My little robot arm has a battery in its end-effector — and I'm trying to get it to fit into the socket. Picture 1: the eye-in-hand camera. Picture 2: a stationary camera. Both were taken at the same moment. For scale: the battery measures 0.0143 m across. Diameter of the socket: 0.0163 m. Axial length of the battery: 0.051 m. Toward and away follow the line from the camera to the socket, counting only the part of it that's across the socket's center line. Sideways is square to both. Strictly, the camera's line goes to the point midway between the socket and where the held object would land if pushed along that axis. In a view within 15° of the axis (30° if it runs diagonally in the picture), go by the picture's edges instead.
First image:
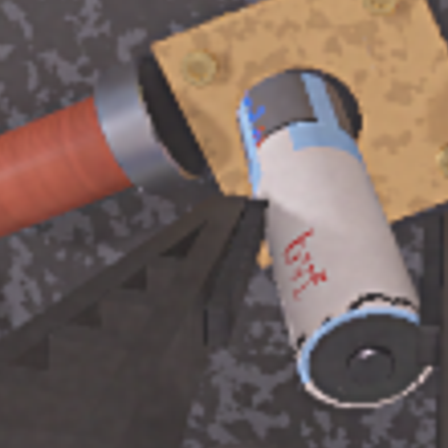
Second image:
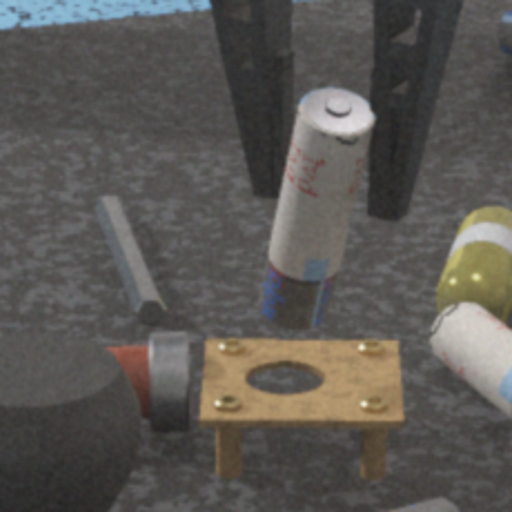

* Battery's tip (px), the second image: (293, 306)
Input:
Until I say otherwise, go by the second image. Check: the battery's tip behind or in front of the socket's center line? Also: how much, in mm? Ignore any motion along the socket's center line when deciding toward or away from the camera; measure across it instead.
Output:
5.0 mm behind
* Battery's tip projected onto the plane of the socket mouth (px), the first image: (301, 86)
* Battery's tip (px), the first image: (289, 115)
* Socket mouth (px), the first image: (306, 120)
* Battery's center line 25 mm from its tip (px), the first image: (323, 222)
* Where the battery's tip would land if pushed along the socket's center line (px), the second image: (292, 367)
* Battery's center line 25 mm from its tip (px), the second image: (314, 212)
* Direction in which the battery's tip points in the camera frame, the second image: [-0.10, 0.69, 0.72]
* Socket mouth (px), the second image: (285, 377)
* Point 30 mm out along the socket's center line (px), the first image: (278, 196)
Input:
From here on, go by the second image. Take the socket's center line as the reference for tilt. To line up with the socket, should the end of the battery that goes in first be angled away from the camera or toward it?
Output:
toward
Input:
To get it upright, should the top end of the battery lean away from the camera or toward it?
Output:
away
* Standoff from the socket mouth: 13.4 mm
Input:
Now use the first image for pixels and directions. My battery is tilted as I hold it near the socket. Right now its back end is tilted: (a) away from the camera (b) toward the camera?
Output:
a
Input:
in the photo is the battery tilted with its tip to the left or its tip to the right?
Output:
left
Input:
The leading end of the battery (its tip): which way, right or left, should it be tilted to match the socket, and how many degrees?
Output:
Right, 19°
